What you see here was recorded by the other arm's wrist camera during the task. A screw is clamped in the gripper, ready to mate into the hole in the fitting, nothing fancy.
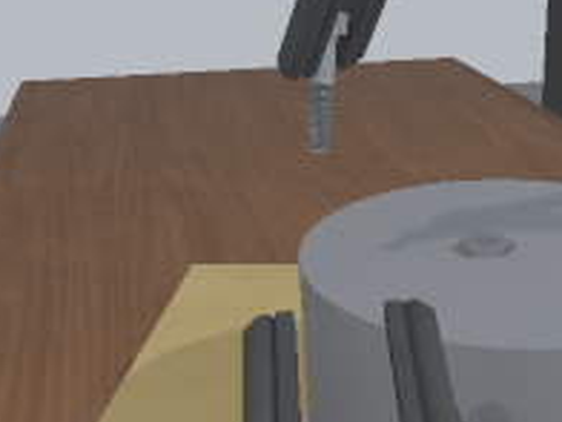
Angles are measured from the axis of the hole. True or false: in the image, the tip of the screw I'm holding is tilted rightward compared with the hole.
False
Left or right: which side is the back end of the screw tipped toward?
Right
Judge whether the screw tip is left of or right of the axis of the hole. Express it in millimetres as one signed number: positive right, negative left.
-31.0
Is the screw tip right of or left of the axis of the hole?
left
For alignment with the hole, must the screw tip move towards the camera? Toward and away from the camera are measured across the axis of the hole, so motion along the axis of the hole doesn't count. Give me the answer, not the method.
no
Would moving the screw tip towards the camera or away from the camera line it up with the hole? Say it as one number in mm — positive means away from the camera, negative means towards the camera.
14.9
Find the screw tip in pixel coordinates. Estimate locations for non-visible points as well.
(318, 149)
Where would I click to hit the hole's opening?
(486, 241)
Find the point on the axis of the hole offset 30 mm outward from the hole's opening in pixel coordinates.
(491, 90)
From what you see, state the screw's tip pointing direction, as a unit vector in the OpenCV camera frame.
[-0.10, 0.93, 0.34]
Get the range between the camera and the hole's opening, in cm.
18.1 cm
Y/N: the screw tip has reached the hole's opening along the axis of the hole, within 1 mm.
no
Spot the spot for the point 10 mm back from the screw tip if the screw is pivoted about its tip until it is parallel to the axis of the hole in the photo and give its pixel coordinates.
(315, 91)
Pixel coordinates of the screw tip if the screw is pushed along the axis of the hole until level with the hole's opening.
(324, 272)
